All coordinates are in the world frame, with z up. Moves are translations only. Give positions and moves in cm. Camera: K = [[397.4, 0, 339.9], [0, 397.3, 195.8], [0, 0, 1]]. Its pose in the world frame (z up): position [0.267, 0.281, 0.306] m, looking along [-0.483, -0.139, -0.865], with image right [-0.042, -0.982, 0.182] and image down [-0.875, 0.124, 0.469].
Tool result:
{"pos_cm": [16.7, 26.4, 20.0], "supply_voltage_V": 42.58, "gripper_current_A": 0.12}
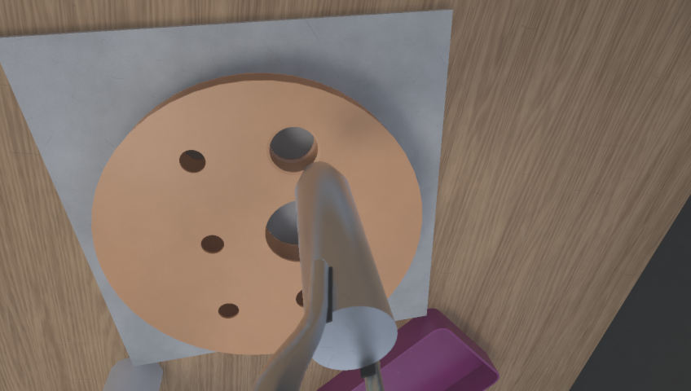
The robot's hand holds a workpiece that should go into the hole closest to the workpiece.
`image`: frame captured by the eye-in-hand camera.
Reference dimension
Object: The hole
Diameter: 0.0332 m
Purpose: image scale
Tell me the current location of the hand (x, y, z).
[16.7, 26.4, 20.0]

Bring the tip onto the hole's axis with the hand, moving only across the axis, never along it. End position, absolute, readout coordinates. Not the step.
[16.3, 27.4, 20.0]
